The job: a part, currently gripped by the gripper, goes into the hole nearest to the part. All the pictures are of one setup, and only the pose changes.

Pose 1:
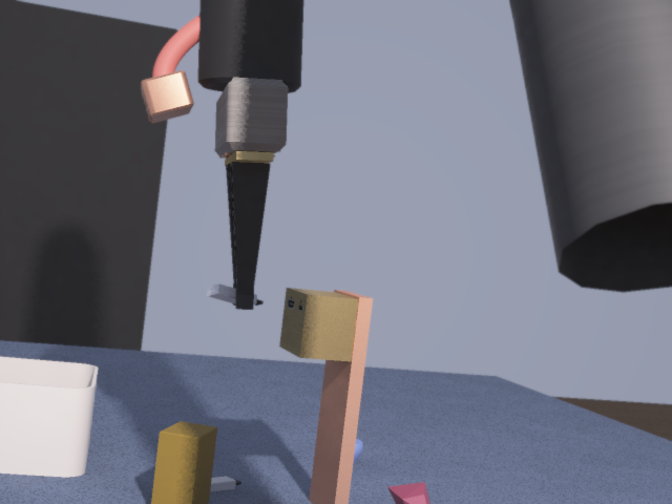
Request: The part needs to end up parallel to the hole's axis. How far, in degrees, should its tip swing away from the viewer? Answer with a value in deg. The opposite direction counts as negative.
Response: -19
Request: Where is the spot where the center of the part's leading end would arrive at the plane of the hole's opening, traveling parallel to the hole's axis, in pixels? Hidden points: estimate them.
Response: [301, 307]
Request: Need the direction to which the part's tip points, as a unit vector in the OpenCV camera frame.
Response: [0.75, 0.26, 0.60]

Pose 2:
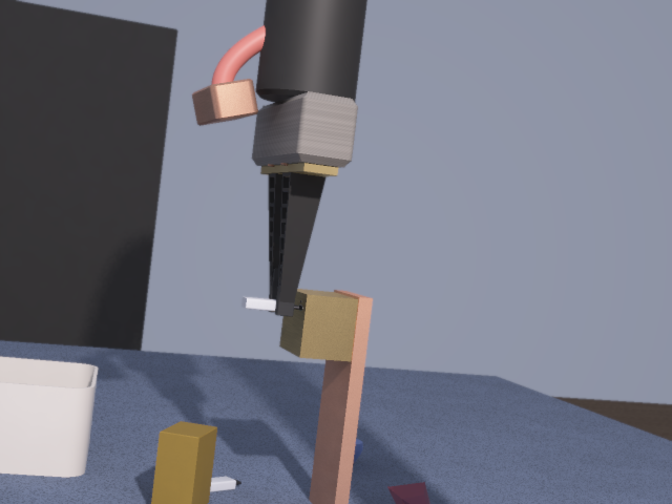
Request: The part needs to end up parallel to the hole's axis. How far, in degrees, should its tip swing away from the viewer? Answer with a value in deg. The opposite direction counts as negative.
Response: 0
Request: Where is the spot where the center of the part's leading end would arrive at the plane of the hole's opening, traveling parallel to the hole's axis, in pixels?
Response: [300, 307]
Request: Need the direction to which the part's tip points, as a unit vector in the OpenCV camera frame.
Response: [0.94, 0.10, 0.33]

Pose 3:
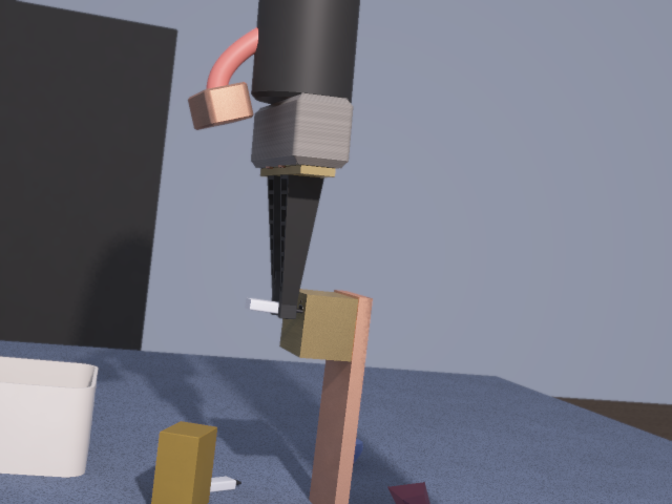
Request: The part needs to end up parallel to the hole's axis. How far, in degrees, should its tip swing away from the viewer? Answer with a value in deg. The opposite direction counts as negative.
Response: -2
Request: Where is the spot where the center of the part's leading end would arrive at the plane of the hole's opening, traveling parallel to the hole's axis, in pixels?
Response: [301, 311]
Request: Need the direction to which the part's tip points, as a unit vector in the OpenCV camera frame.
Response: [0.92, 0.15, 0.35]

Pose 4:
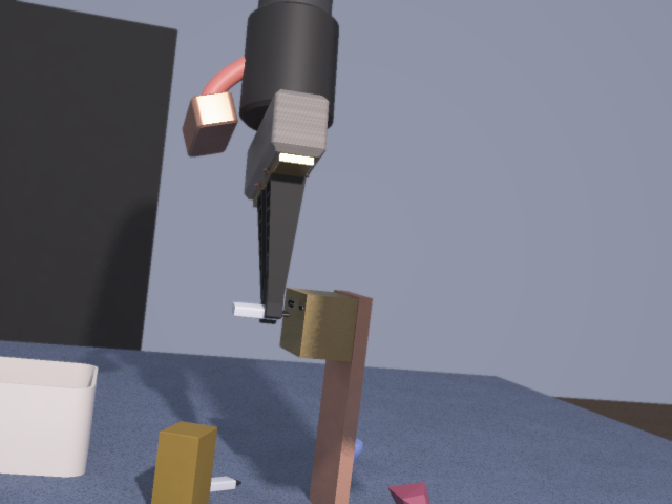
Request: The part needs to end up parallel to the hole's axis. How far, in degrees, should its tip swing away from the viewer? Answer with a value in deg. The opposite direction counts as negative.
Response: 5
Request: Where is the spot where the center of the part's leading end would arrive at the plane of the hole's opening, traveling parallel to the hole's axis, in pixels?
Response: [299, 315]
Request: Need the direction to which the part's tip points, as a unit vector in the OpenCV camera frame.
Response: [0.96, 0.11, 0.24]

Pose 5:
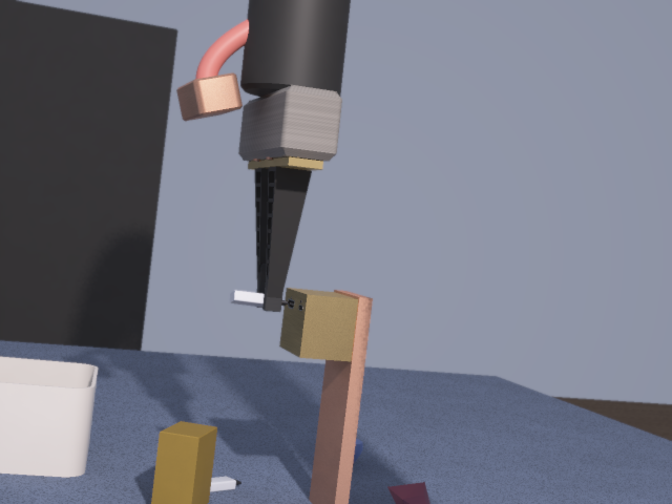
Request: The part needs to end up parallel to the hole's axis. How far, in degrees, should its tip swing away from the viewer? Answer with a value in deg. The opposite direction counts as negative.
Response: -1
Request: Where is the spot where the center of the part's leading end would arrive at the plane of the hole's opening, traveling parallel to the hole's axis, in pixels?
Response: [301, 304]
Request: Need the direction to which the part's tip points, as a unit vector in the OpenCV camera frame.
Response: [0.93, 0.14, 0.33]

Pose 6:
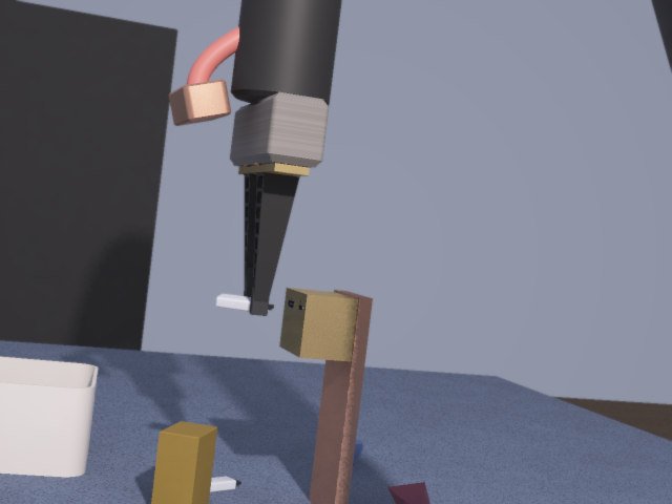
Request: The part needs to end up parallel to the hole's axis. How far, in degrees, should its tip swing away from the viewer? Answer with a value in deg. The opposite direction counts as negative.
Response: 30
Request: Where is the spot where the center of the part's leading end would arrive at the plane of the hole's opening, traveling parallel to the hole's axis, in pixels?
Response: [298, 309]
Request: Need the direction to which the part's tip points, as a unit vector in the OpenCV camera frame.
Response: [0.97, 0.12, -0.20]

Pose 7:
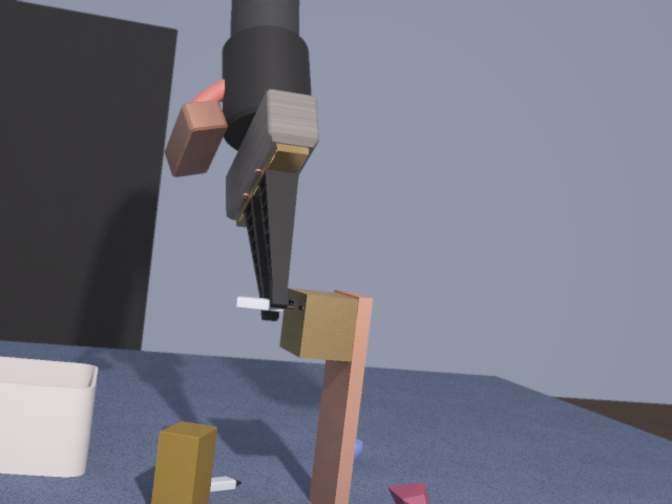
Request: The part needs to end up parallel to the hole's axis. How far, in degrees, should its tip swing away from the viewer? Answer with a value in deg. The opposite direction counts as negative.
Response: 17
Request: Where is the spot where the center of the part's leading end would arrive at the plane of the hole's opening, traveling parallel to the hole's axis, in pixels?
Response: [302, 307]
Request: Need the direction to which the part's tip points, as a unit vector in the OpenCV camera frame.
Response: [0.99, 0.10, 0.03]

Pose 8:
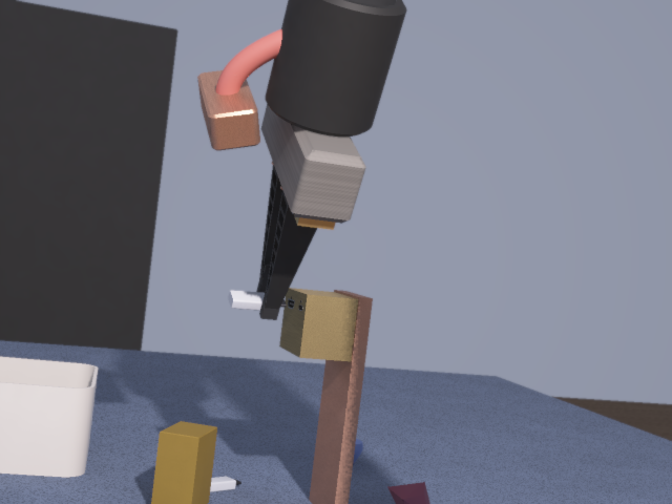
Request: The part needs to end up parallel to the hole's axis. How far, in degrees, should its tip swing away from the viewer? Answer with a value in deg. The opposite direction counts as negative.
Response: -2
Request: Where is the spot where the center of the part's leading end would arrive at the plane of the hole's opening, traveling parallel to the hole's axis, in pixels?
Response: [301, 304]
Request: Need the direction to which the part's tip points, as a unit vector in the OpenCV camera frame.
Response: [0.93, 0.09, 0.36]
